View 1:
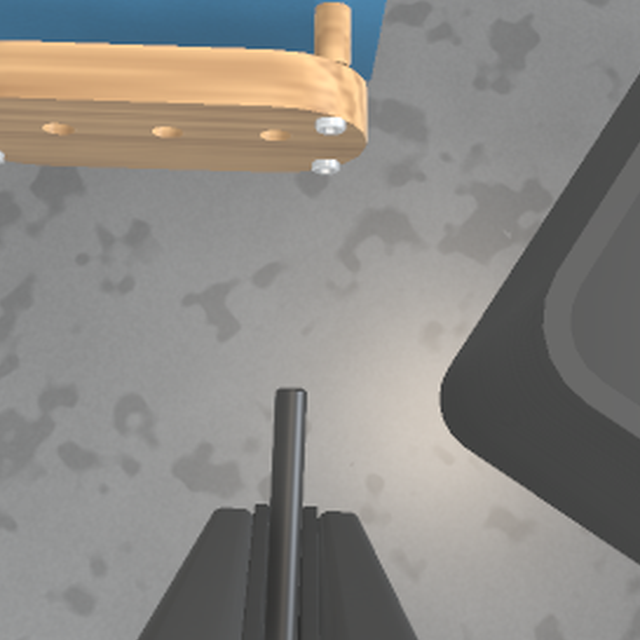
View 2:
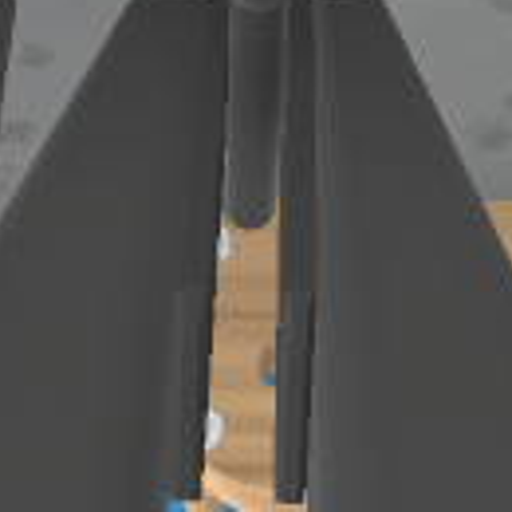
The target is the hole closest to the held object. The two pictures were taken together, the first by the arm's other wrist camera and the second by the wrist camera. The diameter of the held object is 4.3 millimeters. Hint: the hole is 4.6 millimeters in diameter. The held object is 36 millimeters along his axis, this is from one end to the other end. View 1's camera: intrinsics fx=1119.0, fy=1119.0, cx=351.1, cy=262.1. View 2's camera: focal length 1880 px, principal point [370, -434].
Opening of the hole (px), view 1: [276, 135]
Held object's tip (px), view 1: [291, 388]
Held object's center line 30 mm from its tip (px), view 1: [281, 622]
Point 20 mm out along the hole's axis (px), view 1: [272, 273]
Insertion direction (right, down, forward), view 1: [0.01, -0.98, 0.22]
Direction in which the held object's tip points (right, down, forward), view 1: [0.03, -0.98, 0.22]
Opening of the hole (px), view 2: [280, 365]
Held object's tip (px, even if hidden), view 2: [250, 208]
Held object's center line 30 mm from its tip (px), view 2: [258, 25]
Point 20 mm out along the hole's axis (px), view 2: [282, 279]
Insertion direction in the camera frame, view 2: [-0.05, 0.70, 0.71]
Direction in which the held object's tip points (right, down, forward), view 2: [-0.07, 0.70, 0.71]
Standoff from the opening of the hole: 35.9 mm
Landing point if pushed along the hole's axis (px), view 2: [250, 372]
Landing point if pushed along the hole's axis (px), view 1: [297, 134]
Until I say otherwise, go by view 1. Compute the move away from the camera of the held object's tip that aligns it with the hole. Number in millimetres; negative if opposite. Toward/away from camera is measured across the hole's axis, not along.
+0.7
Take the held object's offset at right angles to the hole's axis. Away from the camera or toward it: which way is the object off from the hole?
toward
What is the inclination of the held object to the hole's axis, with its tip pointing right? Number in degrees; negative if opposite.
+1
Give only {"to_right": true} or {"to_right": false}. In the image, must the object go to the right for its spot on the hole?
{"to_right": false}
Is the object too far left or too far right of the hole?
right
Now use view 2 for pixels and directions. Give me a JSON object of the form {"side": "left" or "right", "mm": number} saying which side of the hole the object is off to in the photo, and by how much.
{"side": "left", "mm": 3.0}
